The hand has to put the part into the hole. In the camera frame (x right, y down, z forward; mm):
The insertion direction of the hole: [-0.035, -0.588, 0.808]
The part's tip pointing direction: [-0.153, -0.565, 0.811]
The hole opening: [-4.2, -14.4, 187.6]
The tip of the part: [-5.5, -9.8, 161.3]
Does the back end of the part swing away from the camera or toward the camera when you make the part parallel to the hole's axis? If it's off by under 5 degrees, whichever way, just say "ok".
ok
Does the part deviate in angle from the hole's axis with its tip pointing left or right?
Left
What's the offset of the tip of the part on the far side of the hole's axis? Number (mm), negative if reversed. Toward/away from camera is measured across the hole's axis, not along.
-11.7
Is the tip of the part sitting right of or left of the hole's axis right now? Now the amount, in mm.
Left, 2.1 mm
